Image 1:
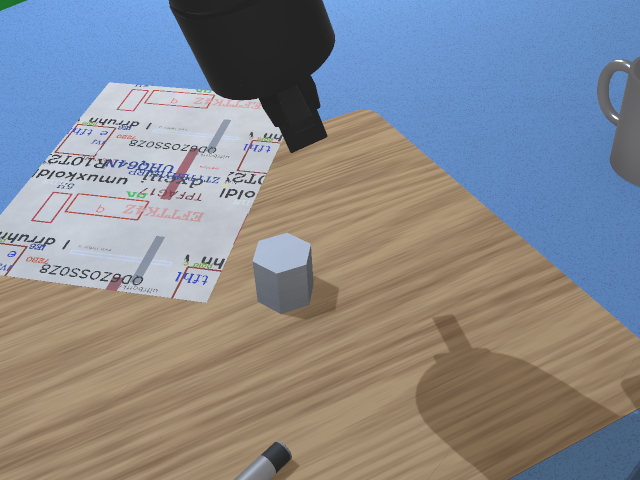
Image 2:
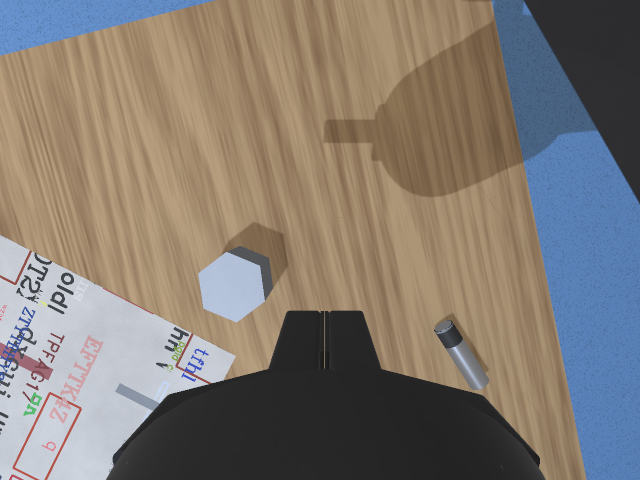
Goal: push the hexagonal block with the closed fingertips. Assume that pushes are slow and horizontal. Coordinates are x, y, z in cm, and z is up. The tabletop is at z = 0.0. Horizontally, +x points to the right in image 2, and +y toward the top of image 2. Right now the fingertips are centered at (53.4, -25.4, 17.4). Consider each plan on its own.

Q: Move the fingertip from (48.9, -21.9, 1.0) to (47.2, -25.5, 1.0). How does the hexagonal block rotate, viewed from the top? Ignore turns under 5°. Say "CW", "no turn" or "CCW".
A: CCW

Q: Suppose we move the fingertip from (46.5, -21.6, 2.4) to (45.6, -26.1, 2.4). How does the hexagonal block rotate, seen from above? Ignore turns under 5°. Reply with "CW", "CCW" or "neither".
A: CCW

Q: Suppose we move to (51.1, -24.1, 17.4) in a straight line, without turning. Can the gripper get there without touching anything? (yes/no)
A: yes
